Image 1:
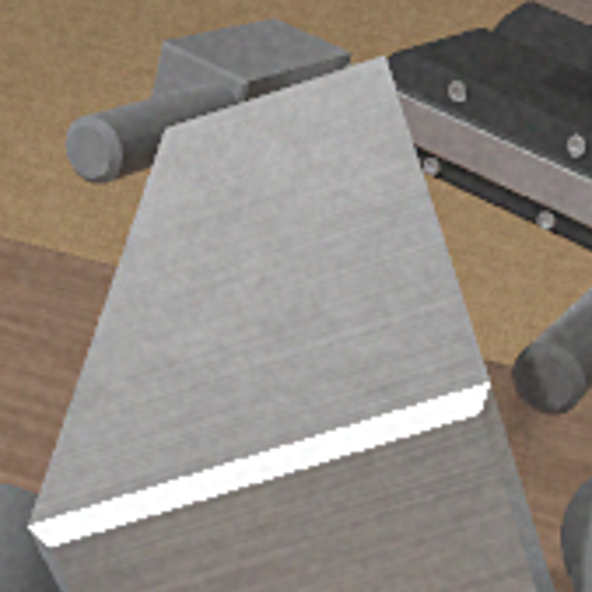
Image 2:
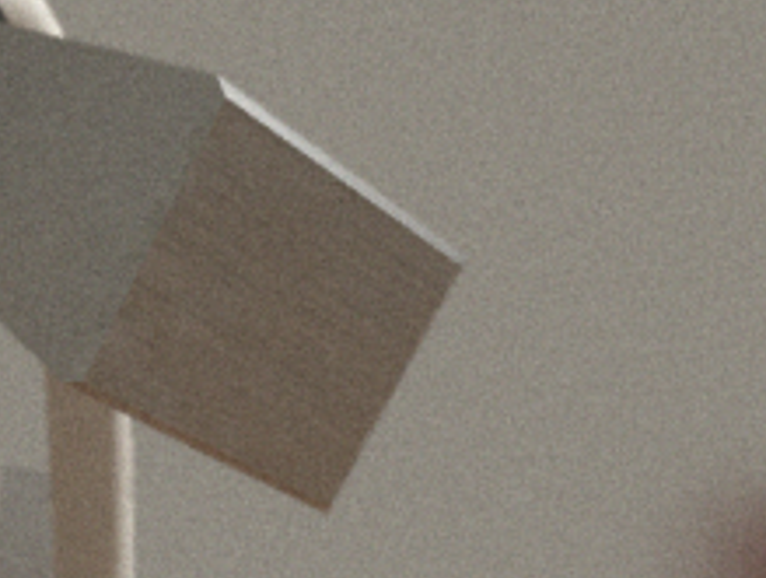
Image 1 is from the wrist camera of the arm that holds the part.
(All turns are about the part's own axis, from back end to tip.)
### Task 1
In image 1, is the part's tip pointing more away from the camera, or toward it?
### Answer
Away
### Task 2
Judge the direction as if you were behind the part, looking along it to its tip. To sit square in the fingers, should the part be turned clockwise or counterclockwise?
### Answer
Clockwise
